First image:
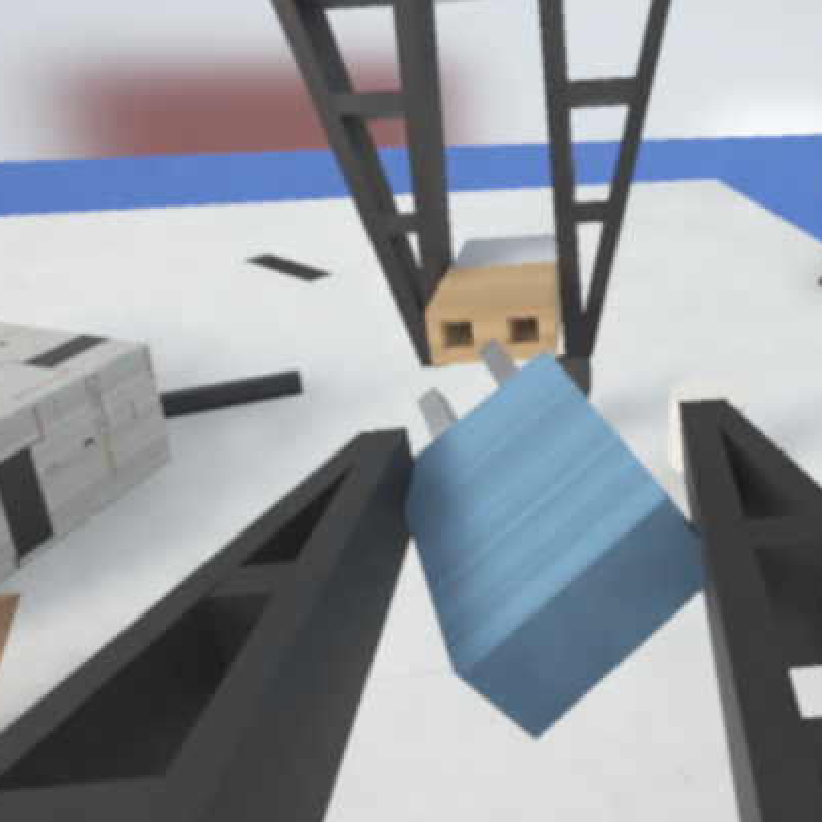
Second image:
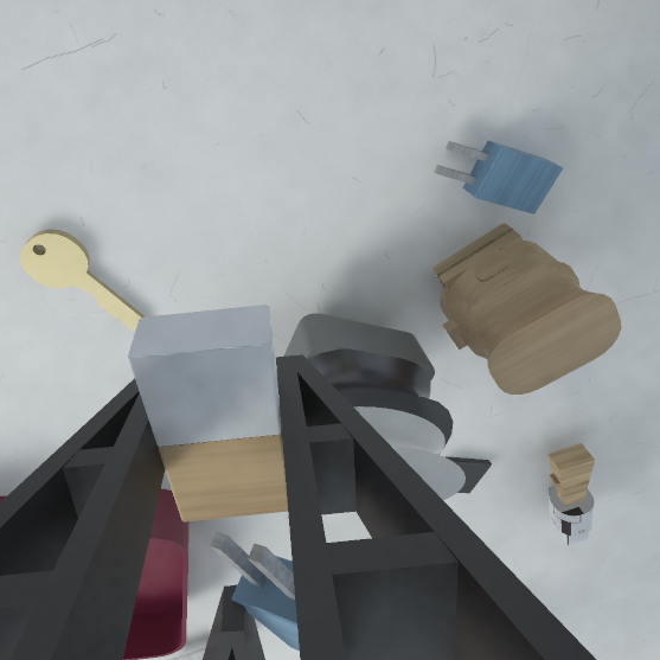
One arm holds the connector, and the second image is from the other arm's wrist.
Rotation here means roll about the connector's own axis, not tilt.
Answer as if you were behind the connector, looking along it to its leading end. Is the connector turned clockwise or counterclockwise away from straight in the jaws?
Counterclockwise
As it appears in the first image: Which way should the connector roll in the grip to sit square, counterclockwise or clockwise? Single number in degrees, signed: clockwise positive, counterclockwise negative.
+28
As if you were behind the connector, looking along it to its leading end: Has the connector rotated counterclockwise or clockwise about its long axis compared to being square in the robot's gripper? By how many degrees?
Counterclockwise, 28°
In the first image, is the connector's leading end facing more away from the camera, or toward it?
Away
